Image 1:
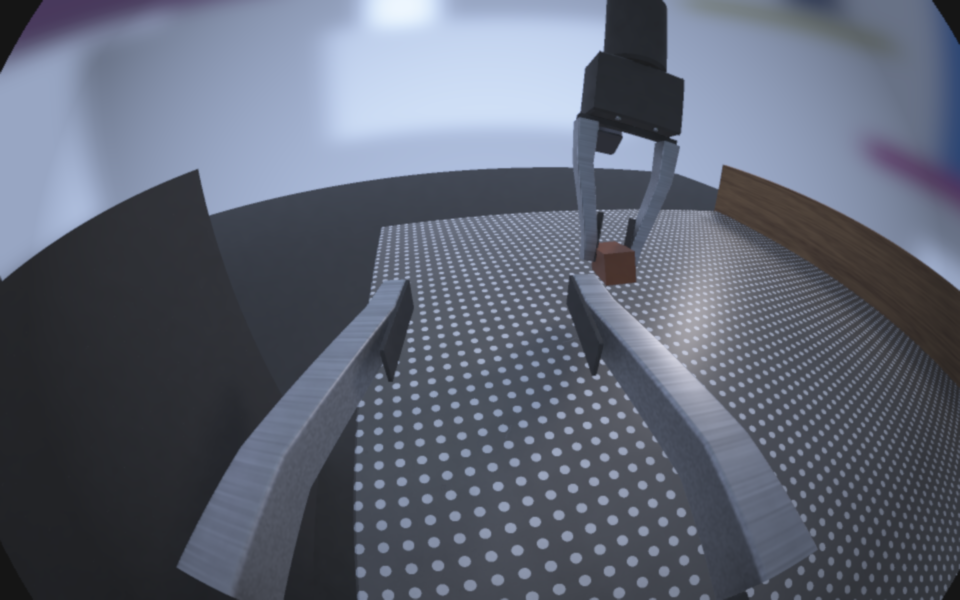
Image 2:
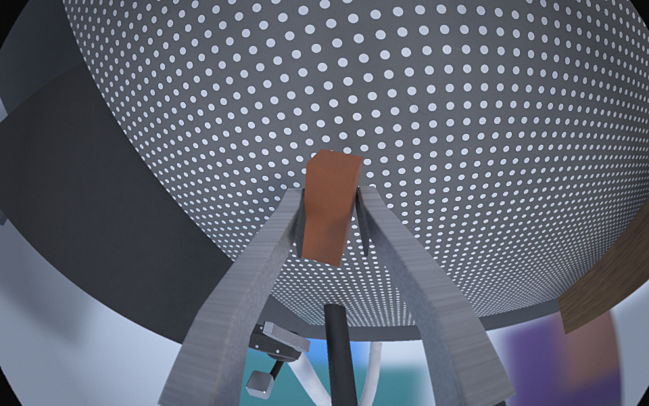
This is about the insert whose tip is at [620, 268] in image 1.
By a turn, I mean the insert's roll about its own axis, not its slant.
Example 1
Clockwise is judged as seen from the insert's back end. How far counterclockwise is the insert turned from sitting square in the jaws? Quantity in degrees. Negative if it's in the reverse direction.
-16
